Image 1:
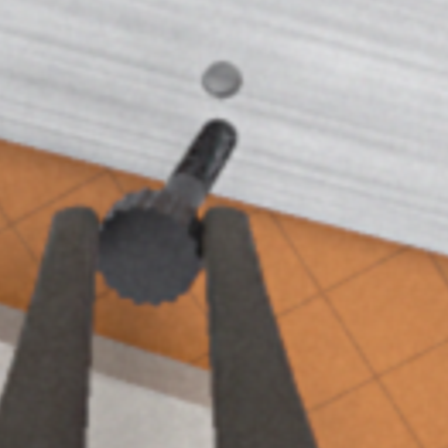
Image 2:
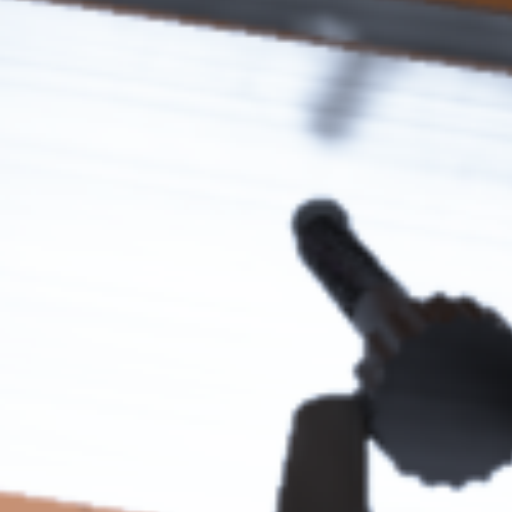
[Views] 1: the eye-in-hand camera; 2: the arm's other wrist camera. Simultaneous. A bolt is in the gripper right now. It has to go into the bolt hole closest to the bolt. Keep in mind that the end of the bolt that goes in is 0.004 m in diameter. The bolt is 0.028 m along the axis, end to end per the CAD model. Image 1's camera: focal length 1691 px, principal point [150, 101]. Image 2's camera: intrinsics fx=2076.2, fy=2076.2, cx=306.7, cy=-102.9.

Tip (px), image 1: [219, 135]
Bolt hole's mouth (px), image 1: [222, 80]
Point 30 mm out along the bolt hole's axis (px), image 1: [235, 192]
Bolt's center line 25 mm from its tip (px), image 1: [154, 241]
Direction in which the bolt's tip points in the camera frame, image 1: [0.26, -0.35, 0.90]
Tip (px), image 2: [323, 242]
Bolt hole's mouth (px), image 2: [320, 225]
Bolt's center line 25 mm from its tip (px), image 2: [440, 381]
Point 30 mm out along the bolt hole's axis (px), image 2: [314, 413]
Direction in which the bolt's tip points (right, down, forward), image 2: [-0.24, -0.14, 0.96]
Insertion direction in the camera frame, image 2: [0.02, -0.19, 0.98]
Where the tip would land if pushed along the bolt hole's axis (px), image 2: [324, 191]
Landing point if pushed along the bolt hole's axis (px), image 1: [216, 101]
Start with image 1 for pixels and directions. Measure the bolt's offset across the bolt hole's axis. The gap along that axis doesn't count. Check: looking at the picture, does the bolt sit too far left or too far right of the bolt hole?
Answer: Too far left
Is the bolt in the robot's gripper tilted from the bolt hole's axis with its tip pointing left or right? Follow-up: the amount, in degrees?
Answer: Right, 15°
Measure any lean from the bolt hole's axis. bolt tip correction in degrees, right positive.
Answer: -15
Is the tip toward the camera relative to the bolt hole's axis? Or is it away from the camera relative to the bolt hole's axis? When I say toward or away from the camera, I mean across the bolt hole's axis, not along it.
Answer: Away
